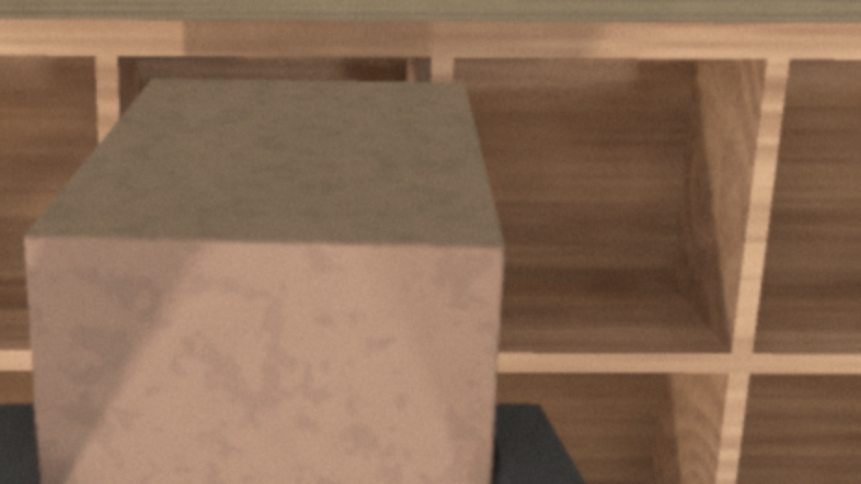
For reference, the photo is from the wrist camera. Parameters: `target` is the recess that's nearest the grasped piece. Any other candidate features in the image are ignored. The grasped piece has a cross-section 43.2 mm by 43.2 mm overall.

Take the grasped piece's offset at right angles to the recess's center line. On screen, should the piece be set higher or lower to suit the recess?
higher

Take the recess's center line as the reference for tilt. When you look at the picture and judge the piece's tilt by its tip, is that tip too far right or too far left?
The tip is too far right.

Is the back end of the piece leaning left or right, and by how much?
Left, 5°

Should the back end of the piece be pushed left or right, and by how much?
Right, 5°

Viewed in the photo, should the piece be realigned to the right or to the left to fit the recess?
Left

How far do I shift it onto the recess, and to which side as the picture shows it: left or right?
5 mm to the left

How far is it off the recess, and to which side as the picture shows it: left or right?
5 mm to the right
